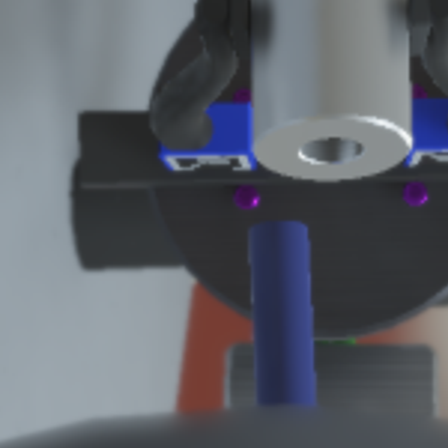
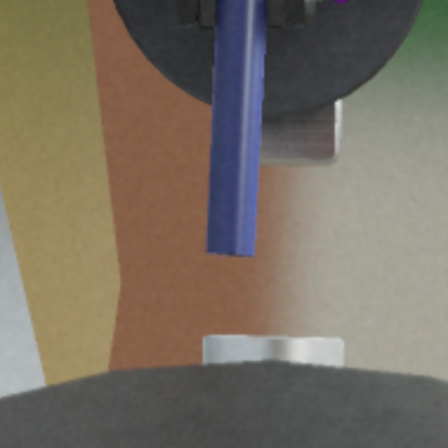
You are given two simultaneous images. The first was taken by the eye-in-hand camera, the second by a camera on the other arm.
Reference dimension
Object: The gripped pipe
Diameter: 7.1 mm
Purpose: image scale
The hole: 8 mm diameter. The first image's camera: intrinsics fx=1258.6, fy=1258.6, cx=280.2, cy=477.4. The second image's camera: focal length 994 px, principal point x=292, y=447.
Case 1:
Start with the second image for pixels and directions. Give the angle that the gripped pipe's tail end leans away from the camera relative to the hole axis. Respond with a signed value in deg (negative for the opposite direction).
-1

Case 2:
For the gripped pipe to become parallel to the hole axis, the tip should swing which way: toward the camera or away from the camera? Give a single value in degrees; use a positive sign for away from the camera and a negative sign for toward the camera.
-1

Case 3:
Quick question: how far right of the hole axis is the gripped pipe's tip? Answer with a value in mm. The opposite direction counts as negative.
-7

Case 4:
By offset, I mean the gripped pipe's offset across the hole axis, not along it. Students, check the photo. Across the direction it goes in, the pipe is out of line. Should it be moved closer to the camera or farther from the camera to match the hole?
Closer

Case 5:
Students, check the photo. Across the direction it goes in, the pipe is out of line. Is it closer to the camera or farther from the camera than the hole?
Farther

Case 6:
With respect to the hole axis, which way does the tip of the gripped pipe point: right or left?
Left

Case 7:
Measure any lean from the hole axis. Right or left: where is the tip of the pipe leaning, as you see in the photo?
left
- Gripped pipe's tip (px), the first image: x=278, y=229
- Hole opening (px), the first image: x=331, y=151
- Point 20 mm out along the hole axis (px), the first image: x=334, y=305
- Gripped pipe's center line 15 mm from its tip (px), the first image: x=283, y=351
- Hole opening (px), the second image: x=273, y=336
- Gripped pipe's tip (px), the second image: x=230, y=254
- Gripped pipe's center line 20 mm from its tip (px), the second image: x=236, y=113
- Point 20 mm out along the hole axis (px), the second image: x=277, y=193
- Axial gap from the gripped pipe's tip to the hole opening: 12 mm
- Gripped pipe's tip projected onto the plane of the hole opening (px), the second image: x=228, y=335
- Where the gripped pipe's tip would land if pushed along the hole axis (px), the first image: x=277, y=136
